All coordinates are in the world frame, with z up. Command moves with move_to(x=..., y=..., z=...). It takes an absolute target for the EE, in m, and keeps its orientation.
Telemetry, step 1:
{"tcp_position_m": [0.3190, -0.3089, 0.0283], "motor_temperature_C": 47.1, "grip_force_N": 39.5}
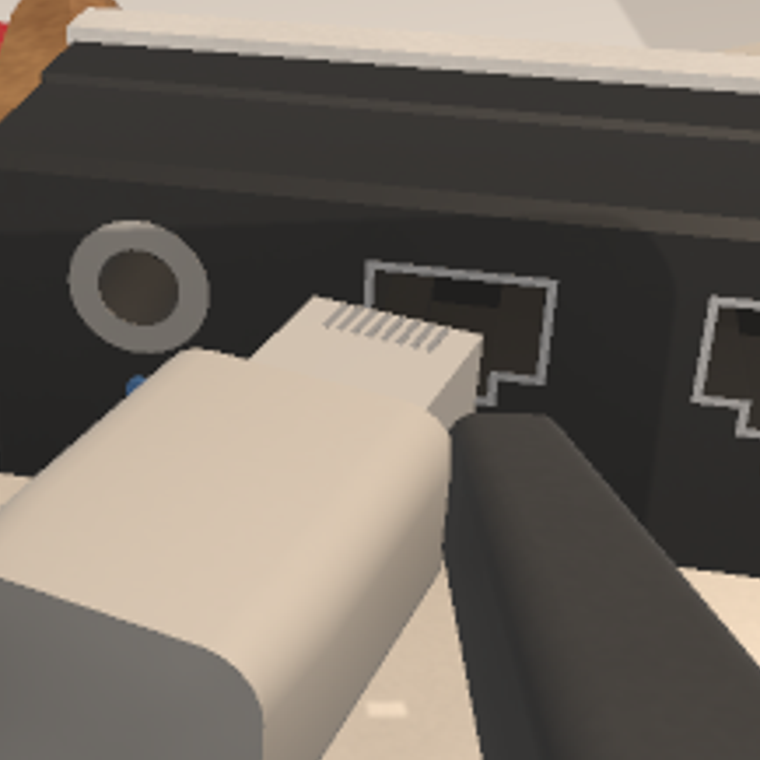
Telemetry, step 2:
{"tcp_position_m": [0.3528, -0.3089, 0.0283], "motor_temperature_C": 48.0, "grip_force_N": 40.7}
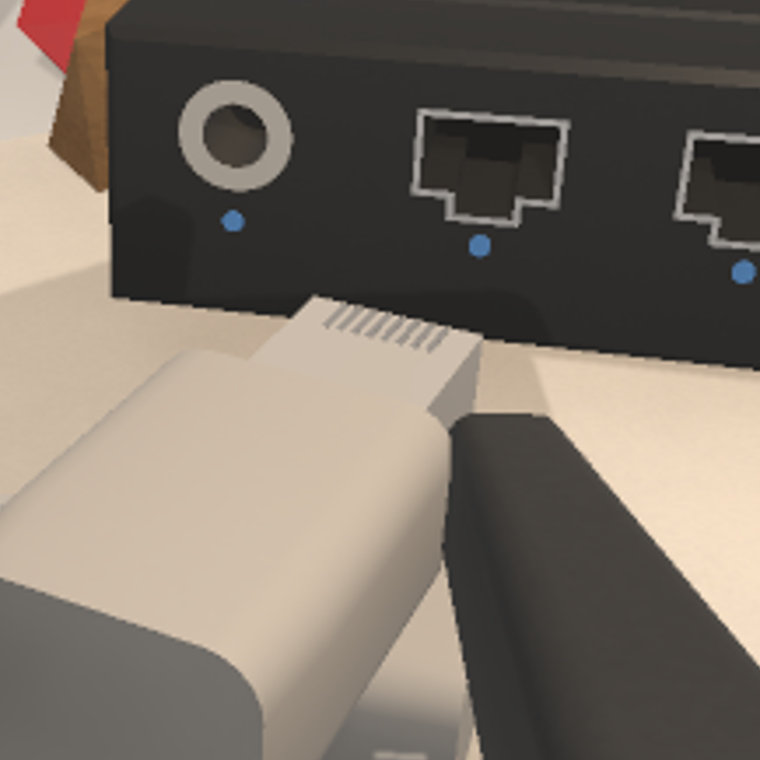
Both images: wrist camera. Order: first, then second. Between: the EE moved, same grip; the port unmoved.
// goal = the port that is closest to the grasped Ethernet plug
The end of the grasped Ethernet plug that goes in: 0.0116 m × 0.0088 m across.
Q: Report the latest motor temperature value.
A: 48.0 C
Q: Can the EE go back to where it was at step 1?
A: move_to(x=0.3190, y=-0.3089, z=0.0283)
